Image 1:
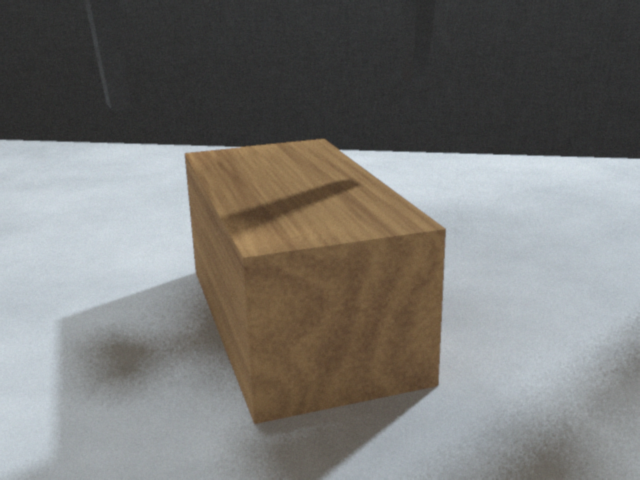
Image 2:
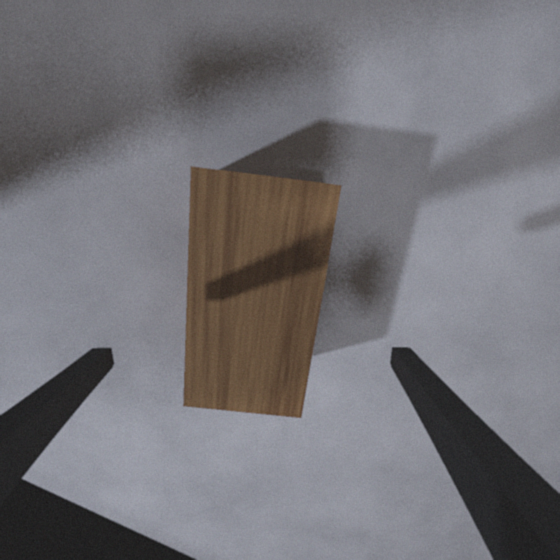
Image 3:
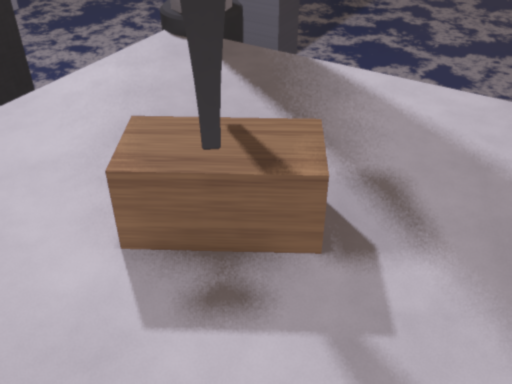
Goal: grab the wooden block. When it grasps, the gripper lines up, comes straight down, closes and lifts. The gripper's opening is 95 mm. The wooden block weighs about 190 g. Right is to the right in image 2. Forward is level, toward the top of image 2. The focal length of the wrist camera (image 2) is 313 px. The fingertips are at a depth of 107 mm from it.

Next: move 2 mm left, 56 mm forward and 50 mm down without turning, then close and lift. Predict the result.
It's held firmly, and lifts cleanly.
